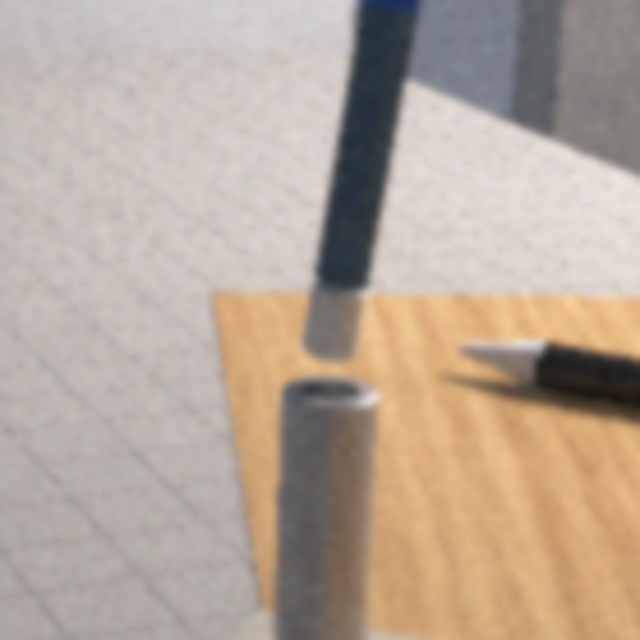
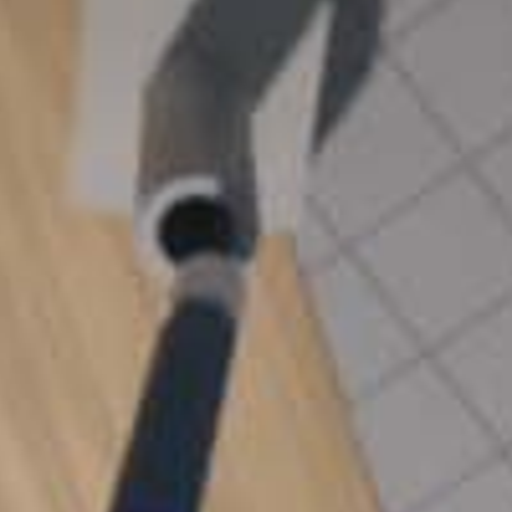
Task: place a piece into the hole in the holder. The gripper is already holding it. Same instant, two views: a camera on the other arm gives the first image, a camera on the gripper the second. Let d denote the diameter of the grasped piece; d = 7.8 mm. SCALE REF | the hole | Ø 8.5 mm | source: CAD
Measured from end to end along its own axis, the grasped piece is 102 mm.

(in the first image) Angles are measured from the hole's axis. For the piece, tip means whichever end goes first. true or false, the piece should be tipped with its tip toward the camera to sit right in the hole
false
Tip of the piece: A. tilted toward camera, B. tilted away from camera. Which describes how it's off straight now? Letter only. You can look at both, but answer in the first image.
A
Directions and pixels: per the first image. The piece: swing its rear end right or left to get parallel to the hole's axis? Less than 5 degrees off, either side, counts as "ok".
left
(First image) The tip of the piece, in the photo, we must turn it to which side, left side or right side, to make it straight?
right
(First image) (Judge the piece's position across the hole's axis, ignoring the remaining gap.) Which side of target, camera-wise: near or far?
Far.
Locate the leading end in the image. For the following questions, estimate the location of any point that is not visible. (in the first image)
(327, 356)
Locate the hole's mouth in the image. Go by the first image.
(329, 389)
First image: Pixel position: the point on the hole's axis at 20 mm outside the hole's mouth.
(335, 241)
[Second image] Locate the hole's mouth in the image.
(197, 233)
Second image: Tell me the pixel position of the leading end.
(210, 284)
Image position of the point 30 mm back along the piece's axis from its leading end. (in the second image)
(173, 435)
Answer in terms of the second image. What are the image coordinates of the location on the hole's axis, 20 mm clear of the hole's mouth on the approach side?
(198, 313)
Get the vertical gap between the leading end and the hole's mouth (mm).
3.2 mm
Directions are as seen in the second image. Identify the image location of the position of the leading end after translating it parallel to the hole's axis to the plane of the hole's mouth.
(210, 271)
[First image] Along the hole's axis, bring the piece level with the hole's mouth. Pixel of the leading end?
(326, 379)
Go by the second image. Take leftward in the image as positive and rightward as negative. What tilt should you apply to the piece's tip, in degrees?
7°
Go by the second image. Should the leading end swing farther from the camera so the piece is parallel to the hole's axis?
yes
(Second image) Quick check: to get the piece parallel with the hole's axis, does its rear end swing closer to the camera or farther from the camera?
closer
